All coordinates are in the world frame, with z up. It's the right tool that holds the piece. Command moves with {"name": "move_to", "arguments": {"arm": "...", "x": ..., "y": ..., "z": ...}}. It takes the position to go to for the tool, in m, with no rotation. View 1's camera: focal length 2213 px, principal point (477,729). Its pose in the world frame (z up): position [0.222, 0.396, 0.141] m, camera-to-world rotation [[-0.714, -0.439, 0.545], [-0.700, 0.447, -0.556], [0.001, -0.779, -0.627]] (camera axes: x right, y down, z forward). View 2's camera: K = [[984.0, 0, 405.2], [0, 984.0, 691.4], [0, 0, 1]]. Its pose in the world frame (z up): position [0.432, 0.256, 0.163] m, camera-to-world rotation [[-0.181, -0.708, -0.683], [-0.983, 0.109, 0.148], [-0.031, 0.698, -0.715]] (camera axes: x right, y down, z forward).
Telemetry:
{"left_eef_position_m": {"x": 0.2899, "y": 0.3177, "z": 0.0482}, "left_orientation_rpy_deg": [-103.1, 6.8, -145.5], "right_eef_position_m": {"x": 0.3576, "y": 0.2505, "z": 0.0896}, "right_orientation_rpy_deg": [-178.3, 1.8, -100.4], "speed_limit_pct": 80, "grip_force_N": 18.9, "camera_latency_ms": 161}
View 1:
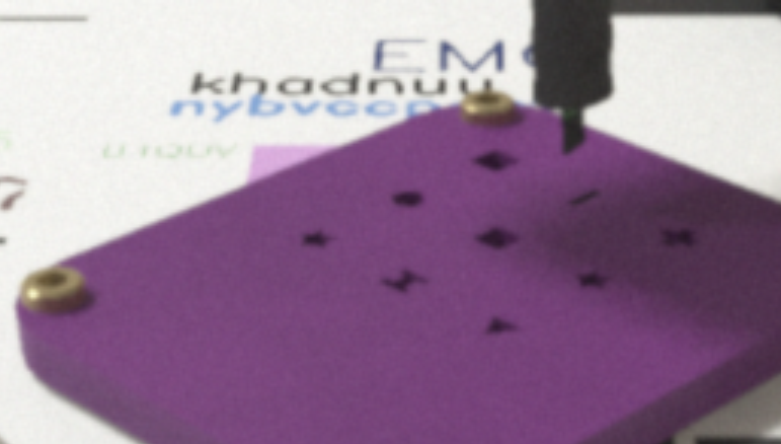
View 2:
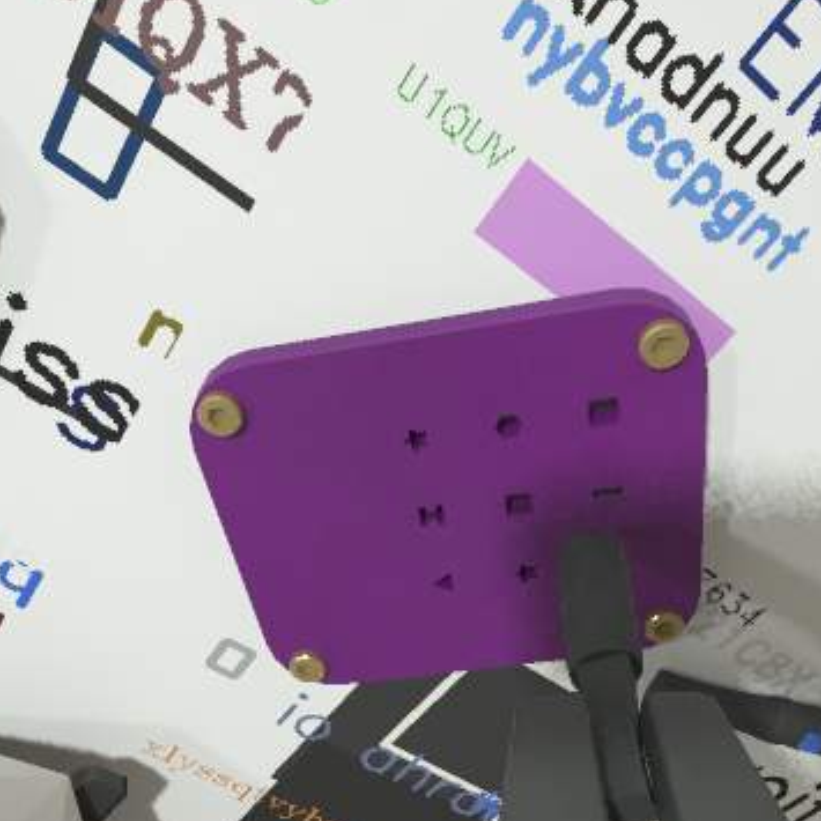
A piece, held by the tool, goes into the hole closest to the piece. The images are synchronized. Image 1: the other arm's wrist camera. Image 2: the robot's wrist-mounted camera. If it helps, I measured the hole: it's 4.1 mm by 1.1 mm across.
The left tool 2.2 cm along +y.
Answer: {"name": "move_to", "arguments": {"arm": "left", "x": 0.2899, "y": 0.3397, "z": 0.0482}}
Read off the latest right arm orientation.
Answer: [-178.3, 1.8, -100.4]
